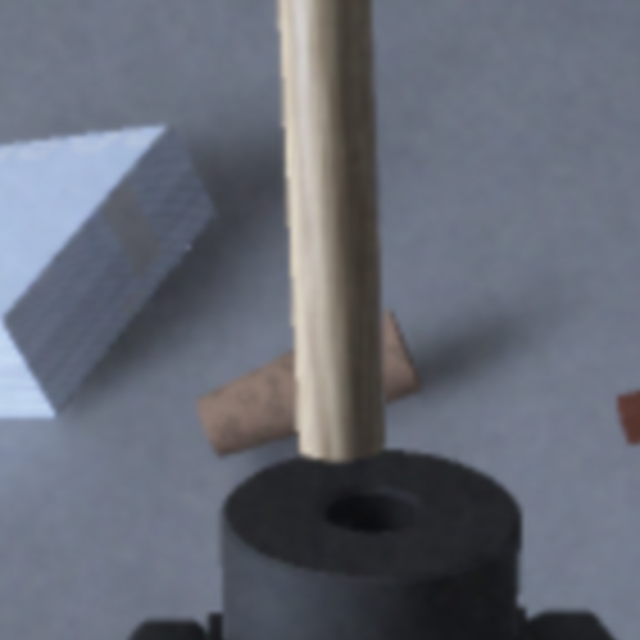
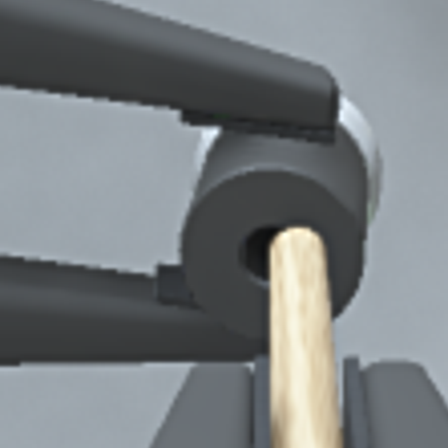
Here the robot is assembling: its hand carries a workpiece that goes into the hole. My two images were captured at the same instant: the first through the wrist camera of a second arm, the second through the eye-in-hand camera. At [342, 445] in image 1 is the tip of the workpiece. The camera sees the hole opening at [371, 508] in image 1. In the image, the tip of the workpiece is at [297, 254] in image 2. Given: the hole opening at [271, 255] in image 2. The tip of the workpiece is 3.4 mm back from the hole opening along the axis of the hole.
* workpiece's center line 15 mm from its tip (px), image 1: [334, 233]
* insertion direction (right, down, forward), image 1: [0.02, 0.87, 0.49]
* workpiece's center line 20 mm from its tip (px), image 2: [301, 321]
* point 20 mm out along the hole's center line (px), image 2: [257, 324]
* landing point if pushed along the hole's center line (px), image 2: [299, 244]
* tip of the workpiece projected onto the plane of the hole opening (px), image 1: [342, 490]
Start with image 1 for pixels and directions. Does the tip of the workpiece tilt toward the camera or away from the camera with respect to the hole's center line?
toward
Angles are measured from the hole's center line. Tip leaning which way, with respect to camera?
Toward the camera.
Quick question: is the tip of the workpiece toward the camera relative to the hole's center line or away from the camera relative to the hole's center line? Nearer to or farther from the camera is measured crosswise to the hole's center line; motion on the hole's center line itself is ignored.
away
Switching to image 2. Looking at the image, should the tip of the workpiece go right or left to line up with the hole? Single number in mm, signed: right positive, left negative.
-2.8
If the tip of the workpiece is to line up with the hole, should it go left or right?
left
